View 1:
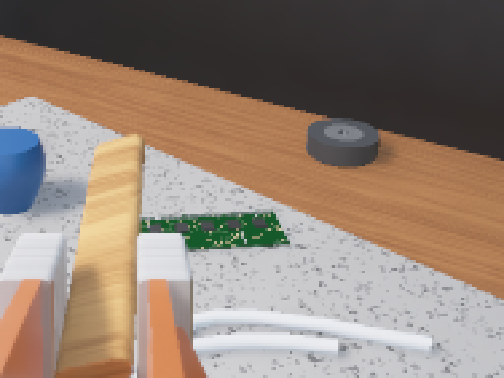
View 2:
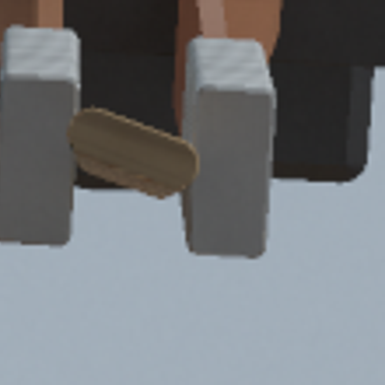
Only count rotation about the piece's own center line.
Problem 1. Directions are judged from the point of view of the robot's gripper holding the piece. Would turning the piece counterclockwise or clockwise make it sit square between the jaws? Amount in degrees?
clockwise, 17 deg
